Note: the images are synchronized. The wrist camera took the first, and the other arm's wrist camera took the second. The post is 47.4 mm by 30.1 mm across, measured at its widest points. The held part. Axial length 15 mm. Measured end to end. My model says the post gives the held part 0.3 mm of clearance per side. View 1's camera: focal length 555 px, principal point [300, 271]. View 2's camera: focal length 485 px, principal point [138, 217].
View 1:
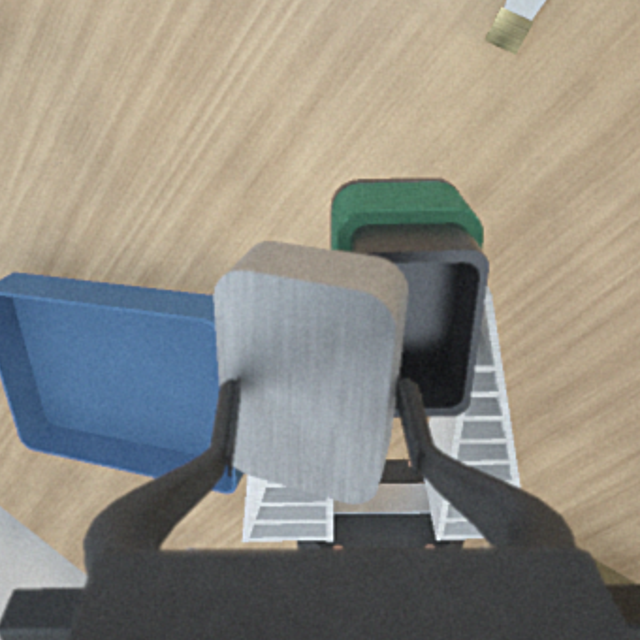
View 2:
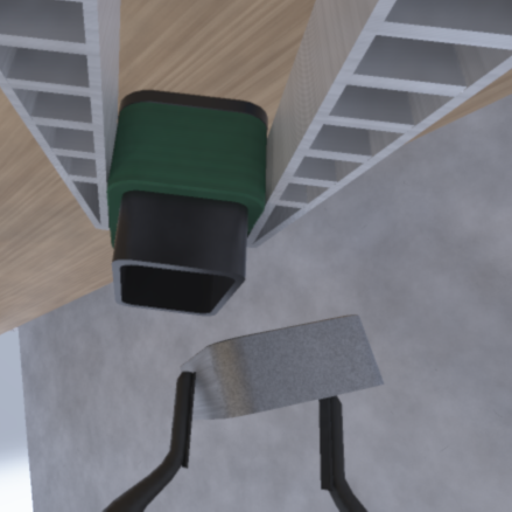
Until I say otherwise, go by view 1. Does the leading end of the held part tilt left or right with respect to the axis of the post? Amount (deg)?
Right, 18°
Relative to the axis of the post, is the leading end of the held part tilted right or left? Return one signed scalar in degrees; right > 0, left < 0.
+18
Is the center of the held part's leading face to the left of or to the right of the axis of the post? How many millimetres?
Left, 22.5 mm
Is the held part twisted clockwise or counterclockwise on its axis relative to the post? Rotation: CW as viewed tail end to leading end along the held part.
Clockwise
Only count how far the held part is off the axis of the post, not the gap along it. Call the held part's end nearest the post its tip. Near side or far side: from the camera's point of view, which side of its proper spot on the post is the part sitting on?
Near side
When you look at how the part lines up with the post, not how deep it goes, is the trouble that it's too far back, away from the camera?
No
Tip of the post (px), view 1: [416, 340]
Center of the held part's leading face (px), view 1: [320, 355]
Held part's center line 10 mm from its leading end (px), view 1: [306, 382]
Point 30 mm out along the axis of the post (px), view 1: [444, 427]
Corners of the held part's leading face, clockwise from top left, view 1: [243, 235], [412, 261], [388, 462], [249, 426]
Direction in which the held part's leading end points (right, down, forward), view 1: [0.32, -0.43, 0.84]
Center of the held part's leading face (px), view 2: [256, 344]
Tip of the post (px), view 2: [170, 292]
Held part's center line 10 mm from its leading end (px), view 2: [268, 384]
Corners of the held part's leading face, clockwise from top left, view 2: [176, 368], [211, 341], [371, 310], [285, 346]
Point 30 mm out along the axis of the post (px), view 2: [158, 416]
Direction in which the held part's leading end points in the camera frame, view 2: [-0.20, -0.91, 0.37]
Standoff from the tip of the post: 9.9 mm
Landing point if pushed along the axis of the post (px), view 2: [257, 306]
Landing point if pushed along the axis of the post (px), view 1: [319, 331]
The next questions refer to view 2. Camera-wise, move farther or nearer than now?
Nearer
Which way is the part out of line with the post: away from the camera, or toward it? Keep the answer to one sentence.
It is out of line away from the camera.
